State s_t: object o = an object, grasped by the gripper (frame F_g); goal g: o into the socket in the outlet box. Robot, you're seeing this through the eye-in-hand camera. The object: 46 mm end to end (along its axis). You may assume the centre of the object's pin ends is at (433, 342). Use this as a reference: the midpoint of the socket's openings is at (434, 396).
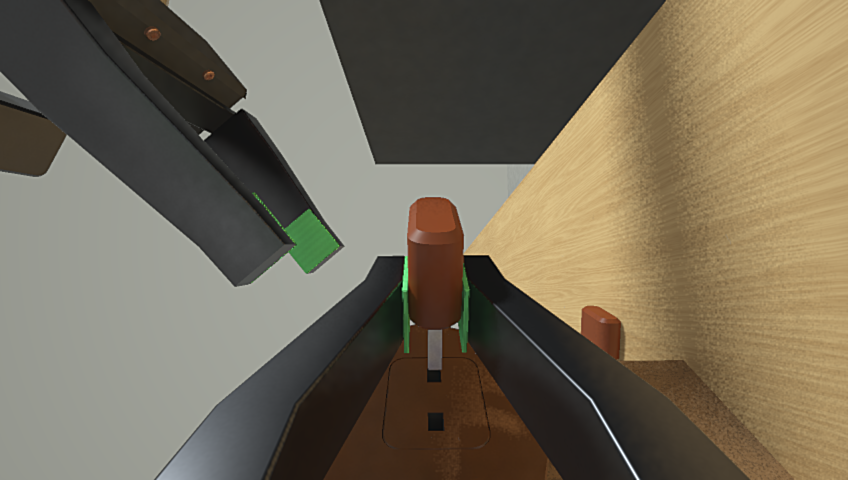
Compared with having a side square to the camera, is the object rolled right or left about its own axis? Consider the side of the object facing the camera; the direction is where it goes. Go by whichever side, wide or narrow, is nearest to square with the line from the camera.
right
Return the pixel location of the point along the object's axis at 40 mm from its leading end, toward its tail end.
(434, 230)
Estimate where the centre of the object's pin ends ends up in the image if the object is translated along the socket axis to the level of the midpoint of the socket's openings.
(433, 396)
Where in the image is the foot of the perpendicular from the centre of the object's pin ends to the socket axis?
(435, 342)
